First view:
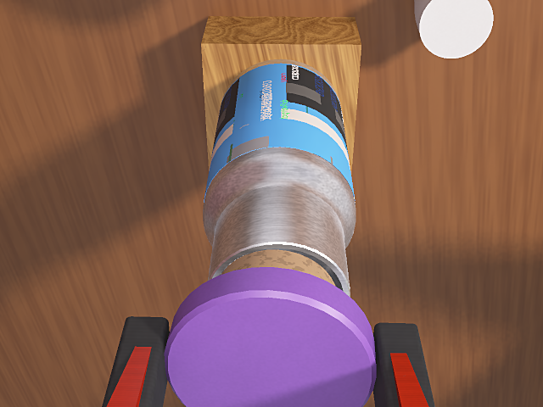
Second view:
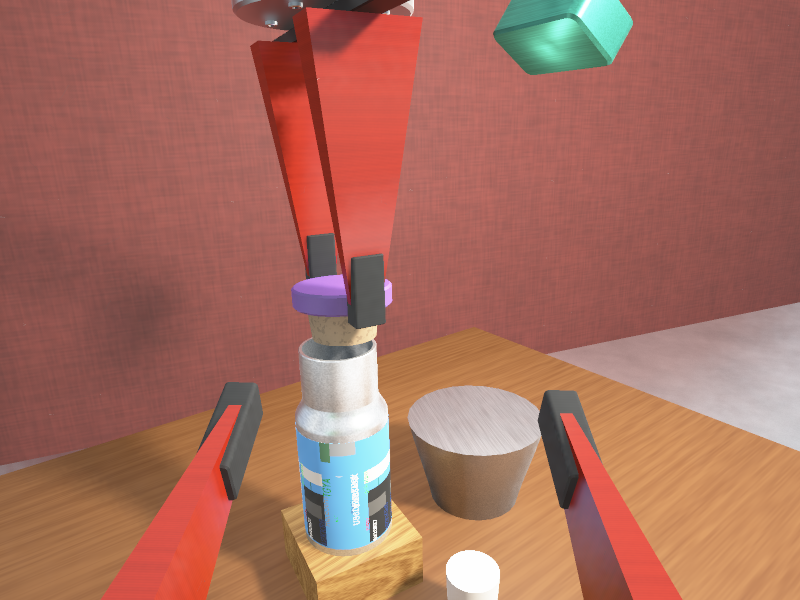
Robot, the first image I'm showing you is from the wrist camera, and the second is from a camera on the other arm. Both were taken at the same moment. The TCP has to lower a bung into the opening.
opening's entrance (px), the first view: [278, 299]
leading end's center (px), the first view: [276, 298]
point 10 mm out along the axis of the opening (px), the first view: [277, 328]
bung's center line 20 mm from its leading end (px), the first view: [270, 358]
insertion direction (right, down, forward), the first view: [0.02, -0.57, 0.82]
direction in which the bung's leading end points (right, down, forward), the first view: [0.07, -0.54, 0.84]
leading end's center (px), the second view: [344, 335]
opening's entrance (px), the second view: [337, 345]
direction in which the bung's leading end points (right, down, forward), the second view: [0.03, 0.97, 0.24]
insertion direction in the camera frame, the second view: [0.02, 0.95, 0.30]
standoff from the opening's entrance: 4.0 mm
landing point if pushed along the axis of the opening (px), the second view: [345, 343]
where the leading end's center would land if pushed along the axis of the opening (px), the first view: [276, 287]

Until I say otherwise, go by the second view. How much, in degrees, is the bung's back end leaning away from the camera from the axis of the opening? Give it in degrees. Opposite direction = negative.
3

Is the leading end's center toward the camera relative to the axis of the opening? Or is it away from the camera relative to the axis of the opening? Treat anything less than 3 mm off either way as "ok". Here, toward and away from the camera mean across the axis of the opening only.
ok

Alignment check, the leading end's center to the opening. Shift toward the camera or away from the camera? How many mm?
toward, 1.9 mm

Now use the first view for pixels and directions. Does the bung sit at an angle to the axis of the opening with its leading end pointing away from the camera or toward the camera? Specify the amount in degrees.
away, 1°

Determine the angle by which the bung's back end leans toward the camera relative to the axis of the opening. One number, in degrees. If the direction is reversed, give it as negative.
1
